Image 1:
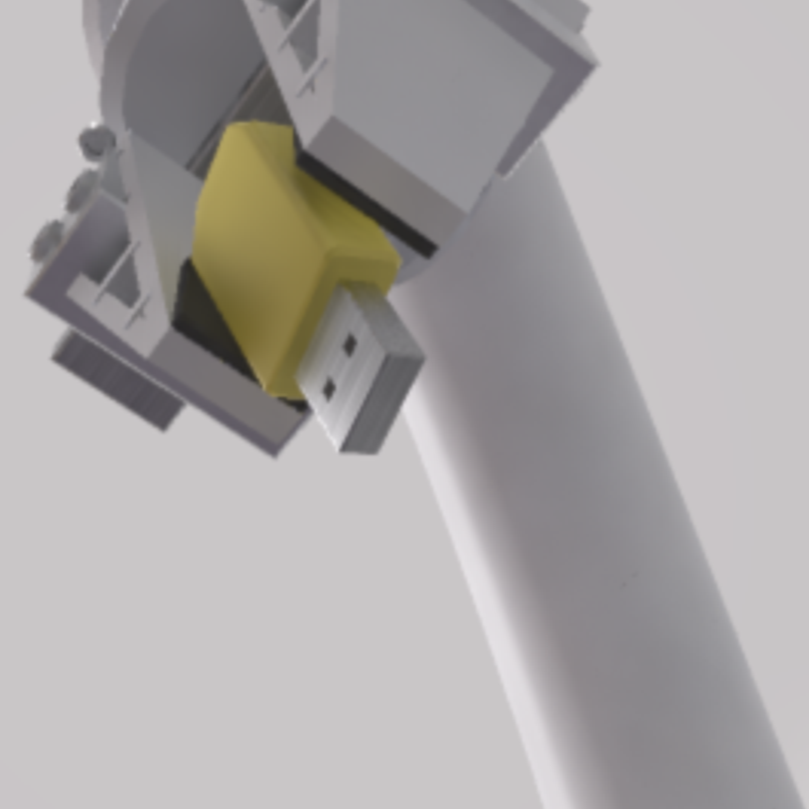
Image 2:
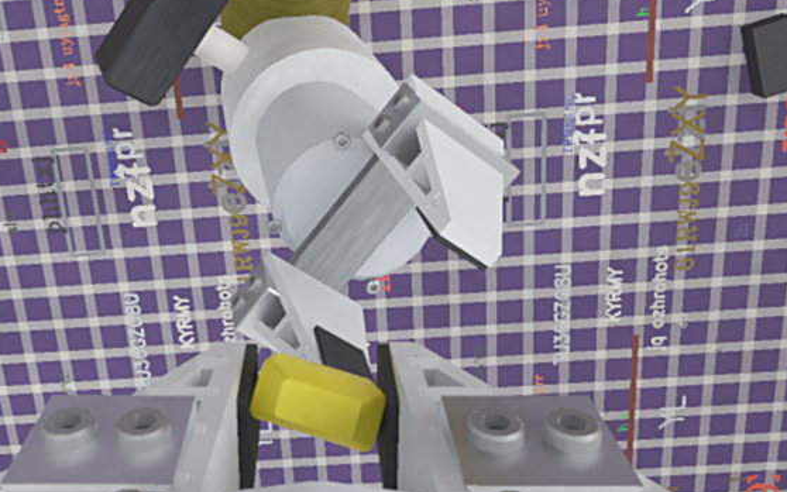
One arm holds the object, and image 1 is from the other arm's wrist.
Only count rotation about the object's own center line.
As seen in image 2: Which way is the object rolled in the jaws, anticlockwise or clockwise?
clockwise
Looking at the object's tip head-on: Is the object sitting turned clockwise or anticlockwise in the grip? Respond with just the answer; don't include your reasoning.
anticlockwise
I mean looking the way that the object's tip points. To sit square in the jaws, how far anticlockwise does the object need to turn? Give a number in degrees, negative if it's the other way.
+17
